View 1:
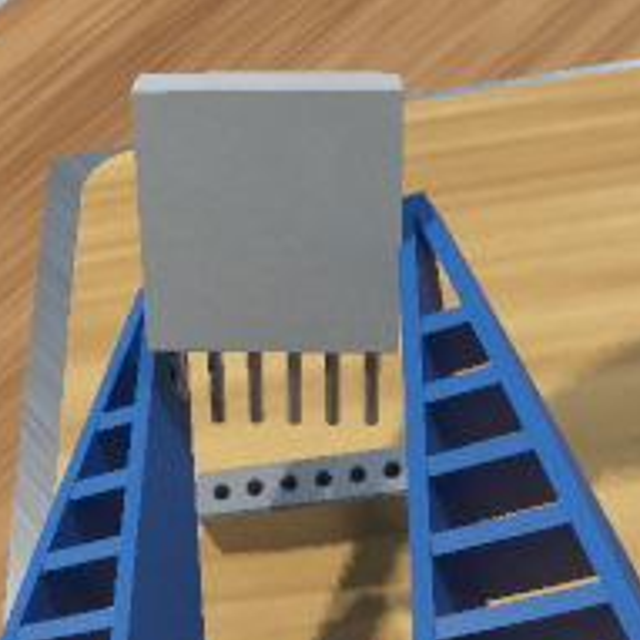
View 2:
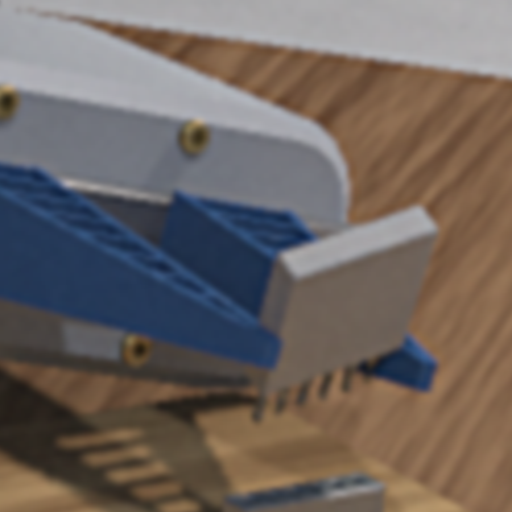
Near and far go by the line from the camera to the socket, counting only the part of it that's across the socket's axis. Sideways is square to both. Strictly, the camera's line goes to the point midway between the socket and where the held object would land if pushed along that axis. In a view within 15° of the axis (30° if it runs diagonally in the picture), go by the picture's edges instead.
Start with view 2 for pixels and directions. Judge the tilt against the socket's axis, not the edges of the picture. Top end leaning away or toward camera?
toward
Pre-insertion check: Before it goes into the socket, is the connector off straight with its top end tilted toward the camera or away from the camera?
Its top end is tilted 30° toward the camera.
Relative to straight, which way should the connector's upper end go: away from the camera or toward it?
Its upper end should go away from the camera.
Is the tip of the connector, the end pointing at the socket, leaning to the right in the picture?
No
